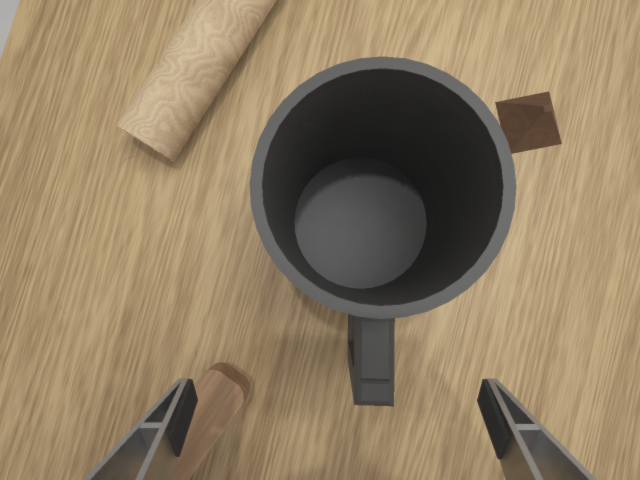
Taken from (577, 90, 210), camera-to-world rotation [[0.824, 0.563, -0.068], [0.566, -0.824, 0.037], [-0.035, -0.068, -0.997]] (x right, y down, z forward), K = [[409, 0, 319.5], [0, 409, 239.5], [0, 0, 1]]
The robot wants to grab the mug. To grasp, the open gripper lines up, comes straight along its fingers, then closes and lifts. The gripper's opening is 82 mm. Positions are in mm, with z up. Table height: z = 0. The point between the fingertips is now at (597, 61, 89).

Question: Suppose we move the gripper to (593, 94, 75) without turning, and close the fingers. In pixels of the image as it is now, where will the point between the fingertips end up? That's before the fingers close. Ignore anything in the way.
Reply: (381, 284)

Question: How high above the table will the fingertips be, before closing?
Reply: 75 mm

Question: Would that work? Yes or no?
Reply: Yes
